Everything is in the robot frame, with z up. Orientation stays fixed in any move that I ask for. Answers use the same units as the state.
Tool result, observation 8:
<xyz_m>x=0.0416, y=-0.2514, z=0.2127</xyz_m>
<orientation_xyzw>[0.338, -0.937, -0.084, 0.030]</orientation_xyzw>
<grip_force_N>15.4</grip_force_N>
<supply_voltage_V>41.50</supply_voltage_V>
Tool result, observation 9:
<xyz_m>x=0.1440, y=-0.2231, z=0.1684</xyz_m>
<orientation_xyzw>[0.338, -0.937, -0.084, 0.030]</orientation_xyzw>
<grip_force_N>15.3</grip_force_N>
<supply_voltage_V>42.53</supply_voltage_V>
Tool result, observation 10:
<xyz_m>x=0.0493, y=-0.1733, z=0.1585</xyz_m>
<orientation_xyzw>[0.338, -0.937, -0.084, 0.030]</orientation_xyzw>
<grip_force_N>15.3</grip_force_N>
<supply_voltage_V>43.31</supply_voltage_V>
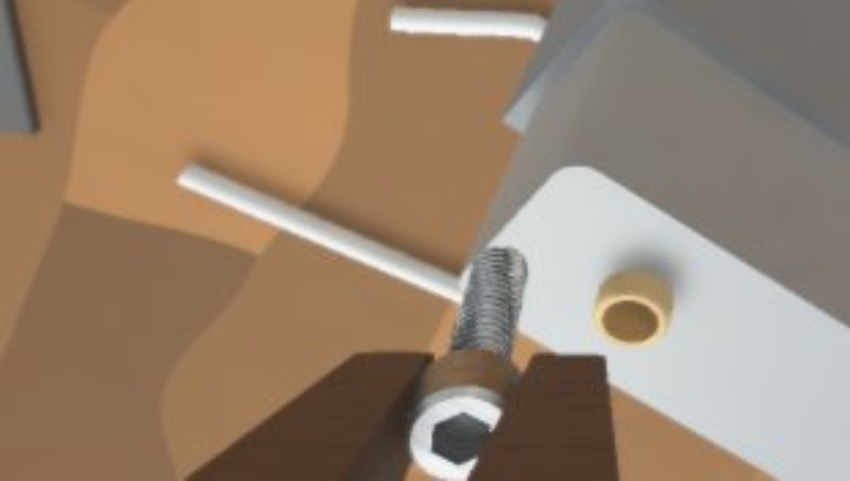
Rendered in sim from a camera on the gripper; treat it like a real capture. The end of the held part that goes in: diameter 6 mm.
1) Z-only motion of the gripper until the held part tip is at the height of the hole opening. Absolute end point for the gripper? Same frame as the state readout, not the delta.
x=0.0493, y=-0.1733, z=0.1486
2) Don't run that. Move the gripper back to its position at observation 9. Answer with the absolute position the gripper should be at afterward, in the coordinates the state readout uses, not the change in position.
x=0.1440, y=-0.2231, z=0.1684
